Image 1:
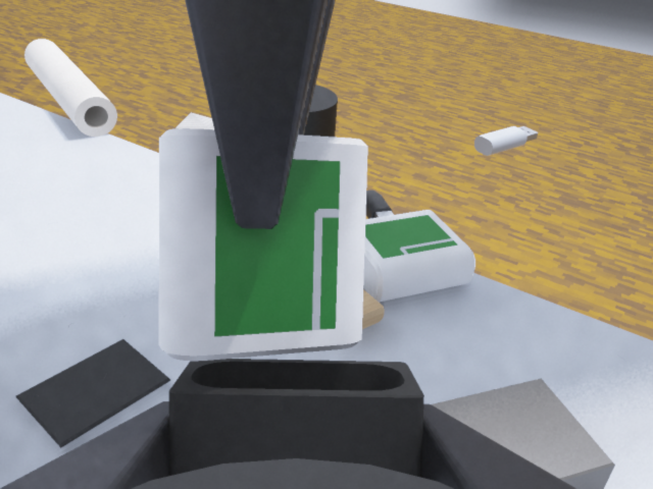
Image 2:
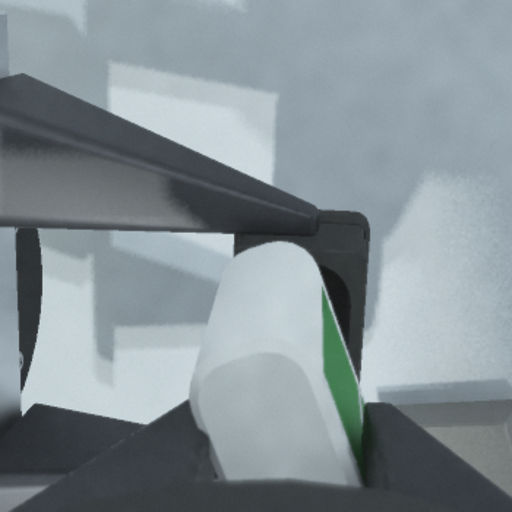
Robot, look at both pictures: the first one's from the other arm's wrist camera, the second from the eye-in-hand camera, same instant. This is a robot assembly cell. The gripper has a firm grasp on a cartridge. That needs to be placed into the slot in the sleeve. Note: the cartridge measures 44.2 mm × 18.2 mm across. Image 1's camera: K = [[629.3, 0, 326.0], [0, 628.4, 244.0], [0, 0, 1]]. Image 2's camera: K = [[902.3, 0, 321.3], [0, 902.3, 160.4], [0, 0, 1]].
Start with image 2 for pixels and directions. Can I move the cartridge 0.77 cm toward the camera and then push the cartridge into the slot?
Not yet. That move goes the wrong way. Twist the cartridge 22° clockwise, as seen from its tail end. Shift the cartridge 0.77 cm away from the camera. Then push it straight in.
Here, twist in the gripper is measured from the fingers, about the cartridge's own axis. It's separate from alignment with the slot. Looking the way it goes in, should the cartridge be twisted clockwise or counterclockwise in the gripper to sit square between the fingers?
It should be twisted clockwise in the gripper.
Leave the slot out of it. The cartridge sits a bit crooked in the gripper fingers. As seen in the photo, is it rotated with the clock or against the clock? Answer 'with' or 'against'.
against
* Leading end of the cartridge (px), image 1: (263, 346)
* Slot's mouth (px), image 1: (298, 375)
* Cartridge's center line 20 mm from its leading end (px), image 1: (265, 255)
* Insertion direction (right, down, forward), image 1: [-0.03, 1.00, 0.09]
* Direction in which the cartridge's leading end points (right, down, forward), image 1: [-0.03, 1.00, 0.09]
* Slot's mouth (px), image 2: (295, 374)
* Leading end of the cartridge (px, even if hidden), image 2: (297, 351)
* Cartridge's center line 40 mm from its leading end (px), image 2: (291, 469)
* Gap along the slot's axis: 0.63 cm
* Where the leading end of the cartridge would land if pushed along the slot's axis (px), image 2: (297, 337)
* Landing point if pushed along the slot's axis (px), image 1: (263, 374)
